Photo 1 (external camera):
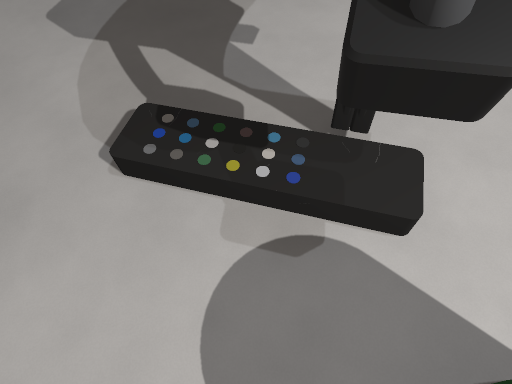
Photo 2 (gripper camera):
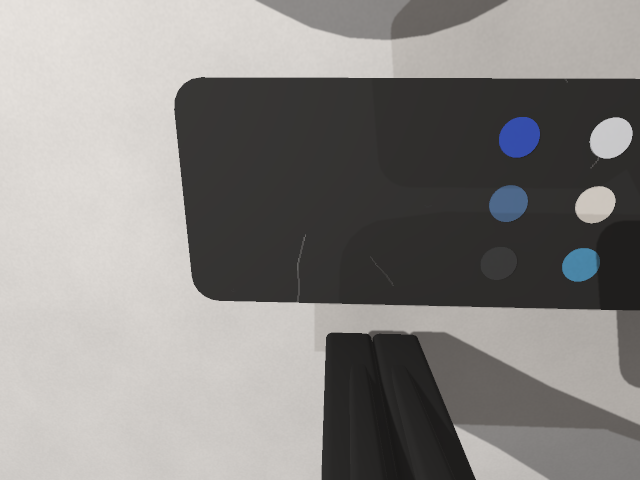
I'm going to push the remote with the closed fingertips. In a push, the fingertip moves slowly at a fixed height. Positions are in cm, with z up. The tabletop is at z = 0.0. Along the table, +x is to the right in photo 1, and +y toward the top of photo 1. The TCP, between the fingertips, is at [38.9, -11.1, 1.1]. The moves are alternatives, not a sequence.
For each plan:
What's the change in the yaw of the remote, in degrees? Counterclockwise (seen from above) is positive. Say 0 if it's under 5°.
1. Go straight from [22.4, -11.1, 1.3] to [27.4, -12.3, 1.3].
0
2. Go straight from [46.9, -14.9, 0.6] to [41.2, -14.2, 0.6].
0
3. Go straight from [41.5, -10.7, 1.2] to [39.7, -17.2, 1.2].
-25
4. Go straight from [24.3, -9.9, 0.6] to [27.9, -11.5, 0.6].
0
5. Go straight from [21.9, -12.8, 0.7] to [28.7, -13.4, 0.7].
0
